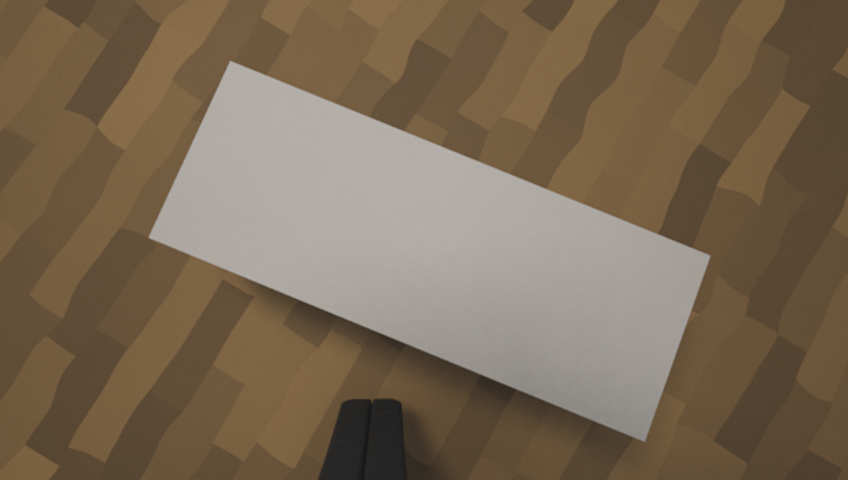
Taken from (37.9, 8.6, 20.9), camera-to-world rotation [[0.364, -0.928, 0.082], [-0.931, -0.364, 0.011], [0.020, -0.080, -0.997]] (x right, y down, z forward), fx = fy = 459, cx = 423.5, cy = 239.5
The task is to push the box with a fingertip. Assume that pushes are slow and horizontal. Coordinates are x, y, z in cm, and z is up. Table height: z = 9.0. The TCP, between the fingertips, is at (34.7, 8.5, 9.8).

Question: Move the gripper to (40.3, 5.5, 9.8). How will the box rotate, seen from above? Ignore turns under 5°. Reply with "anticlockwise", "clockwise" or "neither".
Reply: anticlockwise
